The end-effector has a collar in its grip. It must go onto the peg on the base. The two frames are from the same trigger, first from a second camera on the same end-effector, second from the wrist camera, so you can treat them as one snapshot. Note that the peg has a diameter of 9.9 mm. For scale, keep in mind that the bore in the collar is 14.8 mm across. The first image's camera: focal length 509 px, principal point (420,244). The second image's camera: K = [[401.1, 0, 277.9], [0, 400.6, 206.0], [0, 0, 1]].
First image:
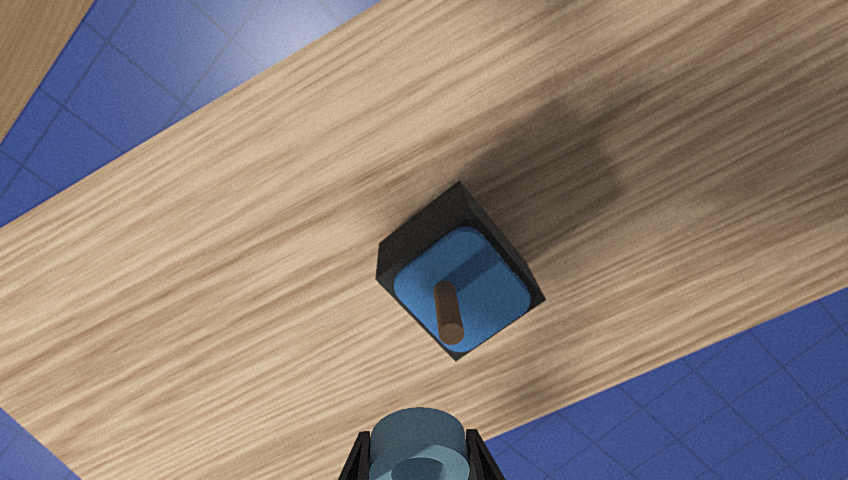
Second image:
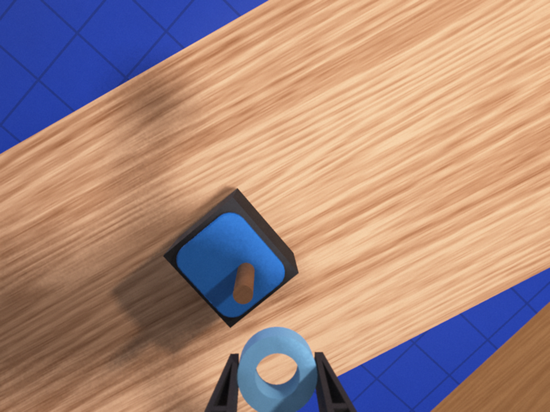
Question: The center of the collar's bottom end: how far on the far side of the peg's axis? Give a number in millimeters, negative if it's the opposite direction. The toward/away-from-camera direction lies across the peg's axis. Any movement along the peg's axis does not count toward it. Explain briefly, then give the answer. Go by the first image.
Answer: The first image: leading end at (417,436), peg at (451,334)
The second image: leading end at (276,363), peg at (242,294)
Let g be the gap along the axis, d the offset away from the first image's camera, and s the offset to the right in the first image
s ≈ -14.2 mm
In the first image it looks 26.3 mm out along the axis: 0.56 g + 0.83 d + 0.05 s = 26.3
In the second image it looks 22.4 mm out along the axis: 0.38 g - 0.9 d + 0.22 s = 22.4
Solving: g = 55.5 mm, d = -4.9 mm
Answer: -4.9
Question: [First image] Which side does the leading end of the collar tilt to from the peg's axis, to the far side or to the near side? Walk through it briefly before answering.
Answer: Leading end at (417,436)
10 mm back along its center line: (419,470)
If it were straight, that would be at (419,465)
The difference has a component of 5.4 px to the far side
At about 2.84 px/mm, that's 5.4 / 2.84 = 1.9 mm
Its rear end leans asin(1.9 / 10) = 11° that way, so its leading end points to the near side
Answer: near side
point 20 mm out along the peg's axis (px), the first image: (456,366)
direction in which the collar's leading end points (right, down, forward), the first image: [-0.04, -0.57, 0.82]
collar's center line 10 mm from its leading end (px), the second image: (277,374)
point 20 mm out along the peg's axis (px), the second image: (240,312)
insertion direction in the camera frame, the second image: [-0.04, -0.17, 0.98]
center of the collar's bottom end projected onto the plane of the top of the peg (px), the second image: (272,300)
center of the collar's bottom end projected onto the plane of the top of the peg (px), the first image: (413,327)
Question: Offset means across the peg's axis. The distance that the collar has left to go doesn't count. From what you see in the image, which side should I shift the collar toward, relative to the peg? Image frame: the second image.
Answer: The left
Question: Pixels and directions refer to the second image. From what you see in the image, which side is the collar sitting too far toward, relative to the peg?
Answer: The right
